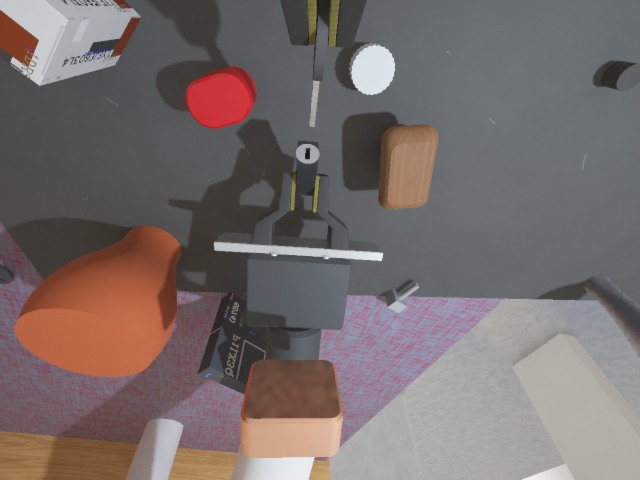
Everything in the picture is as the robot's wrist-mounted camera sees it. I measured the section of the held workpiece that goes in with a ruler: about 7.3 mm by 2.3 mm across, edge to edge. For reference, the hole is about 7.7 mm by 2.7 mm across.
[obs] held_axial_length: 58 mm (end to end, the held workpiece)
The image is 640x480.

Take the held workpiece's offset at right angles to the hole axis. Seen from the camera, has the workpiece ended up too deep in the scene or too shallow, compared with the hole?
Too shallow
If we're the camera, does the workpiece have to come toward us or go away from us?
away from us
